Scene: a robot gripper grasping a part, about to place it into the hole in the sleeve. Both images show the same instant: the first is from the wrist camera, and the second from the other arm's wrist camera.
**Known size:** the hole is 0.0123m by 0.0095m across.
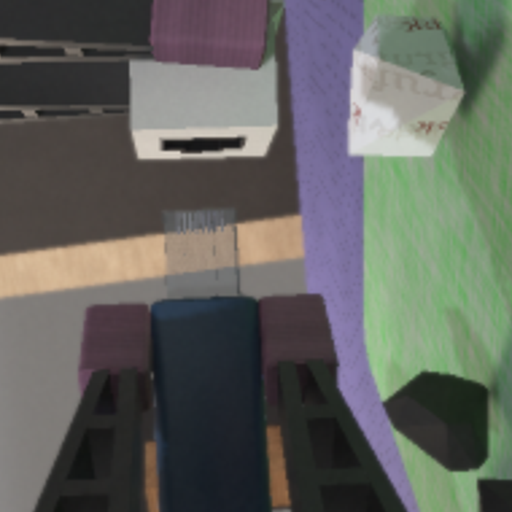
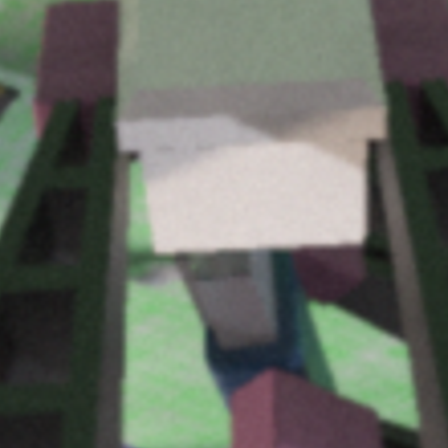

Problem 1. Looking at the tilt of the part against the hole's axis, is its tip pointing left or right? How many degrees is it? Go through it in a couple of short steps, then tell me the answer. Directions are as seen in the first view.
Tip at (198, 215)
30 mm back along its center line: (208, 398)
If it were straight, that would be at (203, 398)
The difference has a component of 4.8 px right
At about 6.27 px/mm, that's 4.8 / 6.27 = 0.8 mm
Its rear end leans asin(0.8 / 30) = 2° that way, so its tip points left
Answer: Left, 2 degrees
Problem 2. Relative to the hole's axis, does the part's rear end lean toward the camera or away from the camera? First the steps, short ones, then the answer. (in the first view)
If it were straight, the part would be seen about 82° from end-on
It's seen about 72° from end-on
Its rear end leans 82 - 72 = 10° toward the camera, so its tip points away from the camera
Answer: Toward
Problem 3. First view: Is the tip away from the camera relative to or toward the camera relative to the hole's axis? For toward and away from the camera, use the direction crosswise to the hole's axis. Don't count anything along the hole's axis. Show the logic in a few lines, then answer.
The first view: tip at (198, 215), hole at (202, 143)
The second view: tip at (219, 232), hole at (253, 163)
Let g be the gap along the axis, d the offset away from the first view's camera, and s the offset to the right in the first view
s ≈ -0.9 mm
In the first view it looks 11.6 mm out along the axis: 0.98 g + 0.22 d = 11.6
In the second view it looks -4.3 mm across the axis (right is positive): -1.0 d + 0.02 s = -4.3
Solving: g = 10.9 mm, d = 4.3 mm
Answer: Away
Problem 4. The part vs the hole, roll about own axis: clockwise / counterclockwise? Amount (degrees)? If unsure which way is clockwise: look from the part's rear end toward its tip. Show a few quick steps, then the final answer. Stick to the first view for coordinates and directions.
Across its tip, its midline runs from (163, 217) to (234, 213)
Matched to the hole, that would run from (163, 217) to (234, 213)
So it's rolled about 0°
Answer: 0 degrees
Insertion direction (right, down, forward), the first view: [-0.02, -1.00, 0.05]
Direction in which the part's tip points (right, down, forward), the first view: [-0.04, -0.97, 0.22]
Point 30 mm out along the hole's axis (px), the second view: (263, 318)
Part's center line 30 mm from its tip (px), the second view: (272, 365)
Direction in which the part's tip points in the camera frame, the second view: [-0.25, -0.70, -0.67]
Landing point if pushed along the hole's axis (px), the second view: (214, 171)
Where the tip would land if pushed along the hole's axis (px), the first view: (197, 149)
